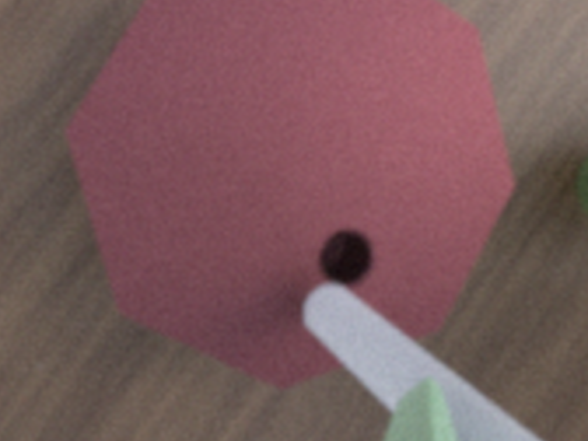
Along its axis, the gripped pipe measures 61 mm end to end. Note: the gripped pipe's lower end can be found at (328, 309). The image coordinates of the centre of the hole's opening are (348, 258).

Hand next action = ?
Tilt the gripped pipe's rear end 8 degrees left and 7 degrees up in the image, pivoting on its leading end. Move the gripped pipe 6.5 mm right and 7.4 mm up in the image. Then push it straight in.
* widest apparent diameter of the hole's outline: 54 px
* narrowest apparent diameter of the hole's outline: 50 px
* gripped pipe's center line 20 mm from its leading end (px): (376, 352)
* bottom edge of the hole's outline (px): (348, 285)
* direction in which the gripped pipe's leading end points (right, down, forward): [-0.45, -0.15, 0.88]
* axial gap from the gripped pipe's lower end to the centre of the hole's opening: 9.3 mm
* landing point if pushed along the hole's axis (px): (315, 298)
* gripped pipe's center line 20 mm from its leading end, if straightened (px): (360, 338)
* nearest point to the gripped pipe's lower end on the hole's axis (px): (362, 267)
